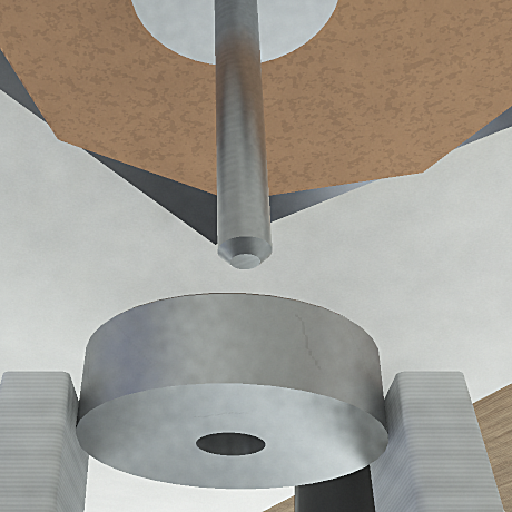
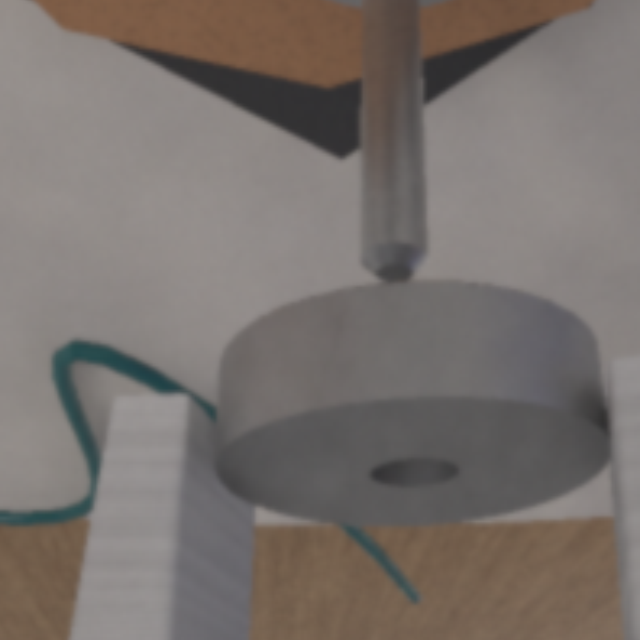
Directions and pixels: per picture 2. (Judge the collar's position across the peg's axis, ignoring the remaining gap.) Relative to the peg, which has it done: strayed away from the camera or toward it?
toward

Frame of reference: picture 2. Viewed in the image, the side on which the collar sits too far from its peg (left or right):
Right

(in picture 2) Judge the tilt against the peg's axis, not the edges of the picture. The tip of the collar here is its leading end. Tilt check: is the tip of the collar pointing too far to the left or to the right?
left

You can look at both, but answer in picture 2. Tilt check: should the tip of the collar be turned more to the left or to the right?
right
